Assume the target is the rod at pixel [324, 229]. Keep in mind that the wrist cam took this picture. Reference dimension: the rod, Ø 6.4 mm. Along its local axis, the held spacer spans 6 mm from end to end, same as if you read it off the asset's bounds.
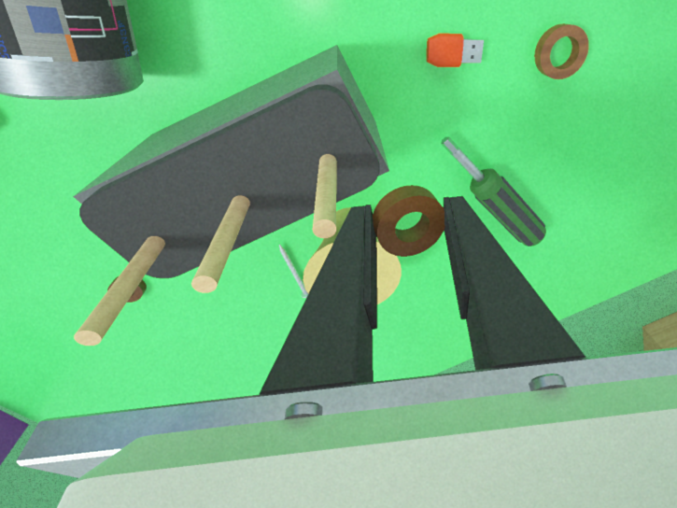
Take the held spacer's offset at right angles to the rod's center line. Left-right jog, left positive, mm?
22.5 mm
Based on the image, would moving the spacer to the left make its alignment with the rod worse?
No
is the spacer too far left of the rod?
no
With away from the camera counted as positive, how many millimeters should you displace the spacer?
3.3 mm
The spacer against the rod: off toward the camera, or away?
toward the camera
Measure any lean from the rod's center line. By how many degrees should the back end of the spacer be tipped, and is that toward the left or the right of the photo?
8.2°, toward the left.
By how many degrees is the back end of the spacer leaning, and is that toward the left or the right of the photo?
8.2°, toward the right.
